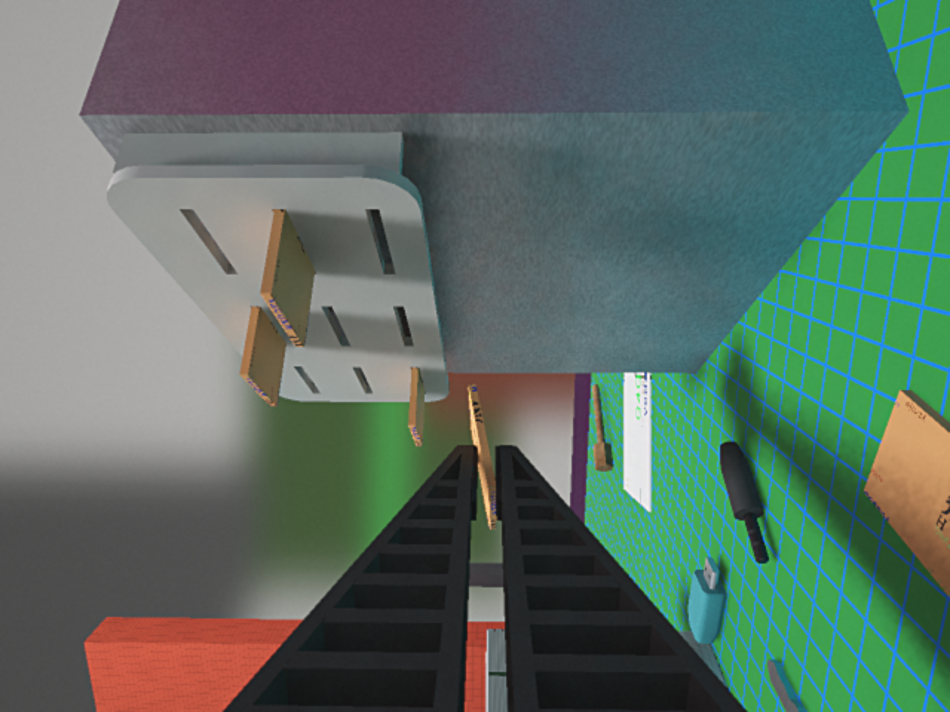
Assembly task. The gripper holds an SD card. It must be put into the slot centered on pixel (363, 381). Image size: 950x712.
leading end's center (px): (473, 408)
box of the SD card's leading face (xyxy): [468, 383, 478, 432]
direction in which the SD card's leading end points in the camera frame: [-0.16, -0.76, 0.64]
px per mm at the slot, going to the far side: 1.1
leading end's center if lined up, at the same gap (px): (358, 432)
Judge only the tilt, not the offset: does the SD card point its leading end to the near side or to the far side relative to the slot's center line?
far side
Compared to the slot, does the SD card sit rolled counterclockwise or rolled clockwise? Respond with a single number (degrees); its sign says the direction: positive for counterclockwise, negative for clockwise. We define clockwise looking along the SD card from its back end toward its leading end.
0
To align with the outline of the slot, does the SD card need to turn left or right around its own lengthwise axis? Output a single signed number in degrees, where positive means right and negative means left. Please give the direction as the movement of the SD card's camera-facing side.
0
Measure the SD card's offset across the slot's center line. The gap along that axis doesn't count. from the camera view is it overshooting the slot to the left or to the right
to the right
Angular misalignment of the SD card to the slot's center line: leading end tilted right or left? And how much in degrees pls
left, 8°
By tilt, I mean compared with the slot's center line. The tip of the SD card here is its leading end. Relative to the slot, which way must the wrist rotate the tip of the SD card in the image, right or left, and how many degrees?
Right, 8 degrees
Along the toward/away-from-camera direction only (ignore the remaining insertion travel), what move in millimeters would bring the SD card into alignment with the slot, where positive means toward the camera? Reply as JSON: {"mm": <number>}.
{"mm": -28}
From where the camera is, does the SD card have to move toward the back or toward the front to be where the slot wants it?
back
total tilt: 19°
